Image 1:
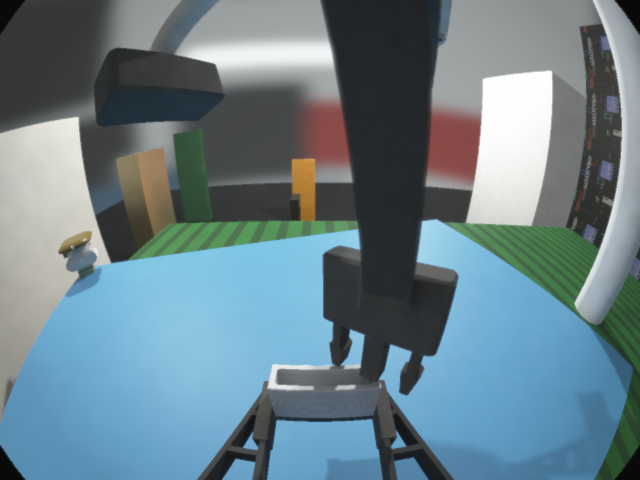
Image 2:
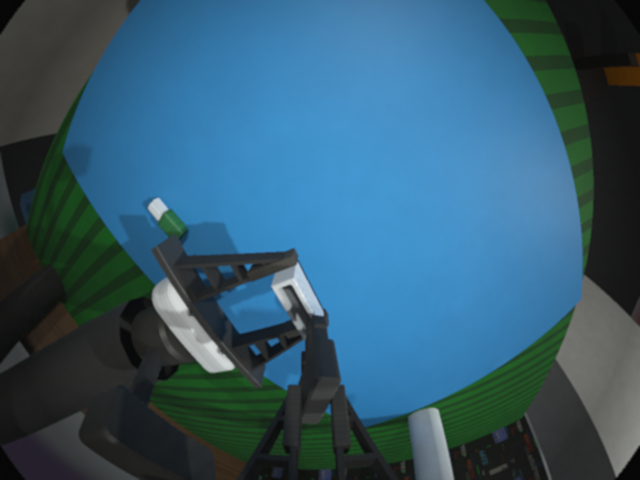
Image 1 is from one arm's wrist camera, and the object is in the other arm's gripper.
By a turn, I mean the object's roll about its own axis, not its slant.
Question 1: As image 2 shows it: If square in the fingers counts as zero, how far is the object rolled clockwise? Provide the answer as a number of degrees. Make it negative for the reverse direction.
13

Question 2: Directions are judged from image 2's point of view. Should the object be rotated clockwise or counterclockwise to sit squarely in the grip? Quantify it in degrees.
13° counterclockwise

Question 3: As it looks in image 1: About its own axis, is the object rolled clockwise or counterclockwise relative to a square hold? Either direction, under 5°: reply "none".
Clockwise

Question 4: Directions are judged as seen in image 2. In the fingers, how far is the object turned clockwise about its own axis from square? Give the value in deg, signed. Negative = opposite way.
13
